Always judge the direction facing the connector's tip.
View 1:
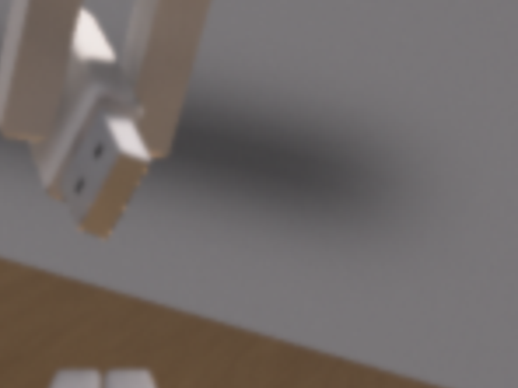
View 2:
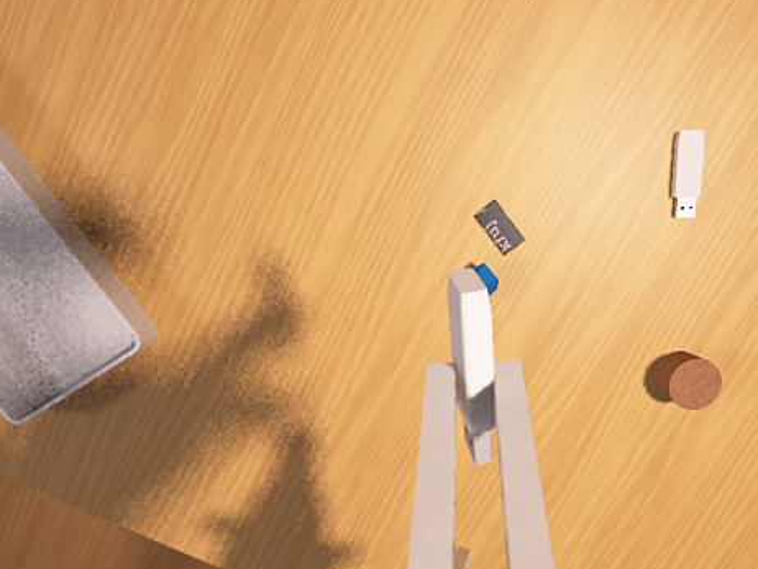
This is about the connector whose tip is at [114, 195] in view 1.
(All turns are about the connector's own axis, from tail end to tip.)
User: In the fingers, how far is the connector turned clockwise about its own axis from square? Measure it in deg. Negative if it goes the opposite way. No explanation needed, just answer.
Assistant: 14
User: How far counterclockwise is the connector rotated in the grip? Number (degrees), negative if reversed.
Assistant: -14
